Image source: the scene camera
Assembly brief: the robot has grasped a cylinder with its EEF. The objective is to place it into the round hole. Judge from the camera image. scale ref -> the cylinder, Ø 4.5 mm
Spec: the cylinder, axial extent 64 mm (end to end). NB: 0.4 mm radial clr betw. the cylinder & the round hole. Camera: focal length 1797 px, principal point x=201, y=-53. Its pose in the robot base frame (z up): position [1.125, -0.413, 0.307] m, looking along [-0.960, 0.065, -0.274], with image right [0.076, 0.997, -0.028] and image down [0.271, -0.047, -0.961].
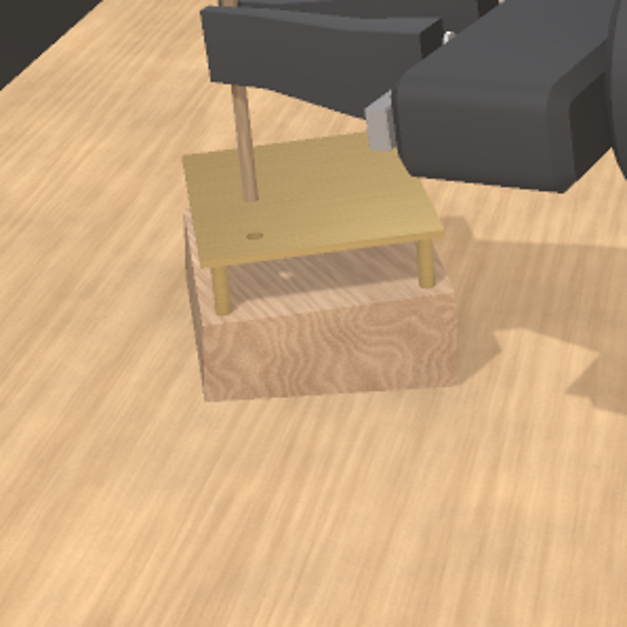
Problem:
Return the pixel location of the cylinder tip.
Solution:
x=251, y=199
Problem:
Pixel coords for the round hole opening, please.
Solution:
x=254, y=236
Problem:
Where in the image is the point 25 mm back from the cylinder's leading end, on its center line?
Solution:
x=242, y=121
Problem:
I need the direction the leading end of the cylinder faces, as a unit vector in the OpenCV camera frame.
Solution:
[0.11, 0.95, 0.28]
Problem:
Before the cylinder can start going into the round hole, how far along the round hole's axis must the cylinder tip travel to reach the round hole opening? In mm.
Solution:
11.6 mm
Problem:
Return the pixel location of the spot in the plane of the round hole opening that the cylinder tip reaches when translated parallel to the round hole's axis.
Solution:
x=254, y=234
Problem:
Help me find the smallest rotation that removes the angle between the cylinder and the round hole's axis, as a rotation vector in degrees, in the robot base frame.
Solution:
[0, 0, 0]
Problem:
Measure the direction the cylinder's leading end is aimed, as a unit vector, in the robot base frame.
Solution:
[0.00, 0.08, -1.00]
